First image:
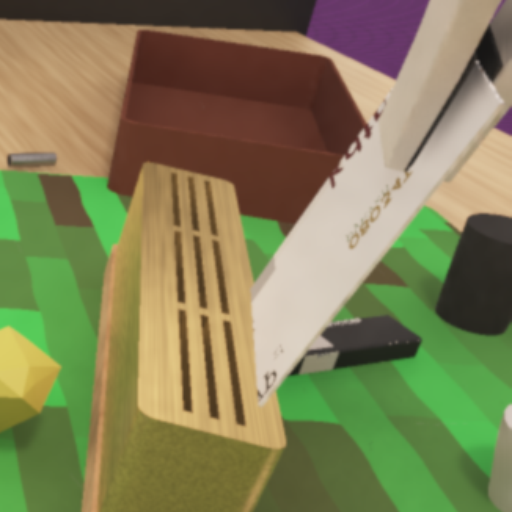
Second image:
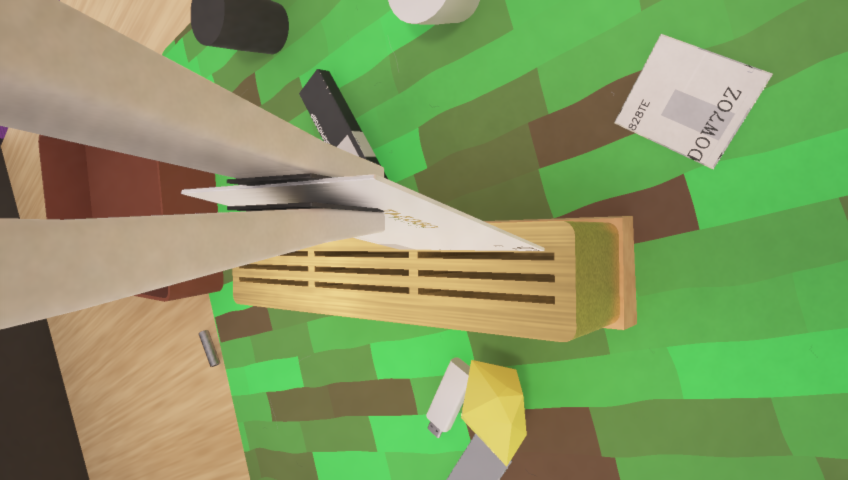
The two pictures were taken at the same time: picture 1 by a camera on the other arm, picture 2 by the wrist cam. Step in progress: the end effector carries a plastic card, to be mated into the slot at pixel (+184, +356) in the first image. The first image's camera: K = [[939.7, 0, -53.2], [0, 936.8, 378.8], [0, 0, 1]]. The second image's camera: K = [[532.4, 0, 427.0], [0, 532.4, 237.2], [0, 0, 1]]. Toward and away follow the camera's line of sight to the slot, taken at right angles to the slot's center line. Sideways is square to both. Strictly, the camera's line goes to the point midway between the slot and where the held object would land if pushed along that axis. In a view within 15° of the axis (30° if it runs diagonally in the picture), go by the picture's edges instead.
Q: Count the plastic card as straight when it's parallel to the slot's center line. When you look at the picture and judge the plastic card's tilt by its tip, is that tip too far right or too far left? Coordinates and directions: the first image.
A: The tip is too far left.
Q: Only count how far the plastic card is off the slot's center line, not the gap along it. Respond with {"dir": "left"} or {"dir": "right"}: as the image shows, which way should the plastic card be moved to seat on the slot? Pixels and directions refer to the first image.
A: {"dir": "left"}
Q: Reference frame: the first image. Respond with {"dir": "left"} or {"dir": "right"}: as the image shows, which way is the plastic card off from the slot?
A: {"dir": "right"}
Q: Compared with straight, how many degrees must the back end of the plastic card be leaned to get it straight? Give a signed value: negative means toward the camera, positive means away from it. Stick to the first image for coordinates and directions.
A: +4°
